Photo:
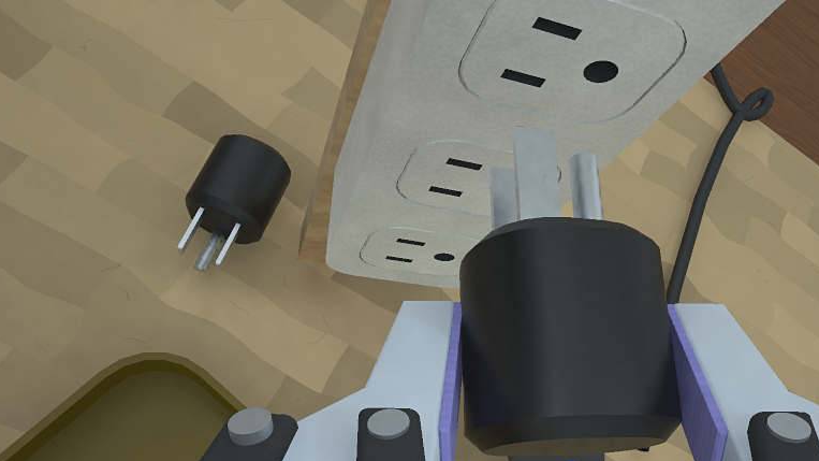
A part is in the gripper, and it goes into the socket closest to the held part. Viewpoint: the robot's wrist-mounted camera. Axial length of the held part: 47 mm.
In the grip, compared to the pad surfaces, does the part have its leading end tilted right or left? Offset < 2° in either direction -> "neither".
Left
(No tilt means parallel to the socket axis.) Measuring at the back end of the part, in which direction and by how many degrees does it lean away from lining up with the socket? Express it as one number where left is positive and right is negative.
-3.2°
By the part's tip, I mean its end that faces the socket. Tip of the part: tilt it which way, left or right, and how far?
3.2° to the right
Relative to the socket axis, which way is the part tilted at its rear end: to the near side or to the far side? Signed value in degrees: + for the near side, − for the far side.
-1.2
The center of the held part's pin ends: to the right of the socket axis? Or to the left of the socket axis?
Left
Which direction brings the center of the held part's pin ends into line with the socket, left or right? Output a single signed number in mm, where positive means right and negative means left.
3.4
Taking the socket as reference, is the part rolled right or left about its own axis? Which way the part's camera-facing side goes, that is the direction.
Left
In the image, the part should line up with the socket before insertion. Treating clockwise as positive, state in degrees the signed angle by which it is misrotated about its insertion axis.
-5.0°
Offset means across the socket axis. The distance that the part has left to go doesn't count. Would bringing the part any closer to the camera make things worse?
No
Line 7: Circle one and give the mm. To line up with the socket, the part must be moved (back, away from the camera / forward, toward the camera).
Forward, toward the camera, 6.7 mm
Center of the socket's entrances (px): (568, 63)
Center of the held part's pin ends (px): (549, 153)
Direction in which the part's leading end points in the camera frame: [-0.05, -0.95, 0.32]
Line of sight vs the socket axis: 52.0°
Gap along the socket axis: 12.4 mm
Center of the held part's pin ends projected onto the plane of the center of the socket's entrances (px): (548, 89)
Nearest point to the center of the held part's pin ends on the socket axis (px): (570, 129)
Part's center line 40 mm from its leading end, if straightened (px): (553, 397)
